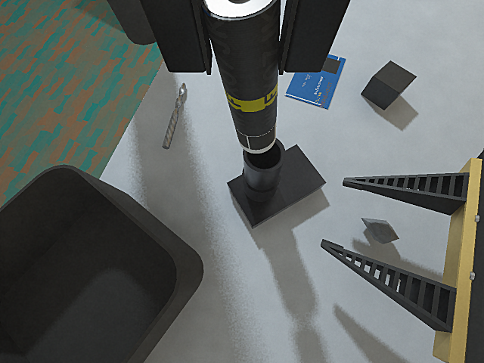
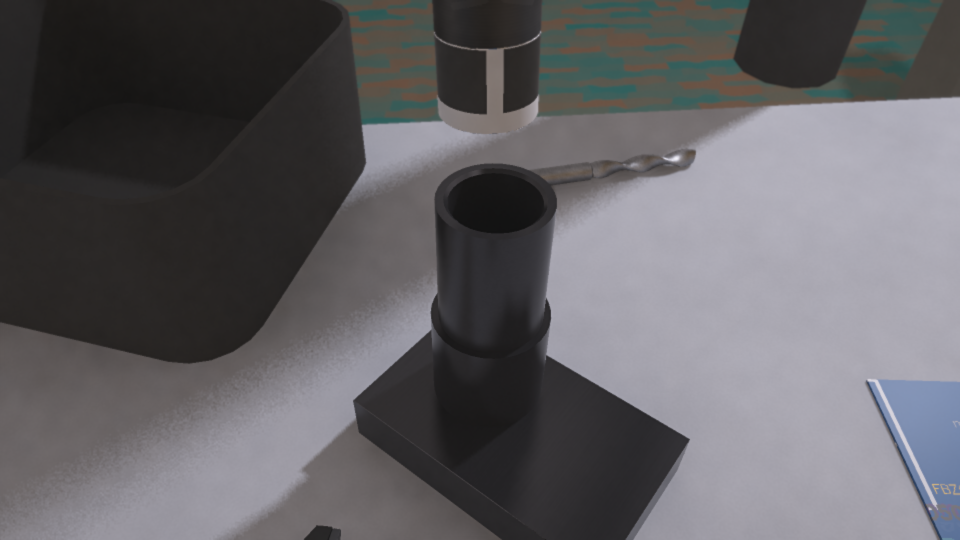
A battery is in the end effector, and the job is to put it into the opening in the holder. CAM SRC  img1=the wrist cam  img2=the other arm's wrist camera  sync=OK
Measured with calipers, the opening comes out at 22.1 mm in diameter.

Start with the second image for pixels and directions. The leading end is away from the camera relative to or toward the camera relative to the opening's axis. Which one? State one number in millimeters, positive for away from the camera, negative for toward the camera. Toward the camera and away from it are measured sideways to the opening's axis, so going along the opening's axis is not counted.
+4.5

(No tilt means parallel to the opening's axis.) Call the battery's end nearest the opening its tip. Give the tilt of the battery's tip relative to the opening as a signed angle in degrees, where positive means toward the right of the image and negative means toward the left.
+2°

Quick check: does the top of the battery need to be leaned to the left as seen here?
No.

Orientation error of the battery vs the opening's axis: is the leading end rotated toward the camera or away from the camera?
toward
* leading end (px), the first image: (257, 137)
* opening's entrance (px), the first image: (264, 152)
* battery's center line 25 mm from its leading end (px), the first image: (253, 108)
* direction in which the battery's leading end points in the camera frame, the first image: [0.12, 0.35, 0.93]
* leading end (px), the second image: (488, 111)
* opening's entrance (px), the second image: (495, 199)
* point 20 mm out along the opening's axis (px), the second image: (499, 122)
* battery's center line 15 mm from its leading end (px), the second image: (487, 42)
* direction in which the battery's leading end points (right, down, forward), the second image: [0.01, 0.77, 0.63]
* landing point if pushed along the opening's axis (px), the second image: (485, 186)
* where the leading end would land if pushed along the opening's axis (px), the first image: (256, 153)

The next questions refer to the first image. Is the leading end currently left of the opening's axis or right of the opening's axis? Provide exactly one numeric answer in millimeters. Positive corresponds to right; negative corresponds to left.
-5.0
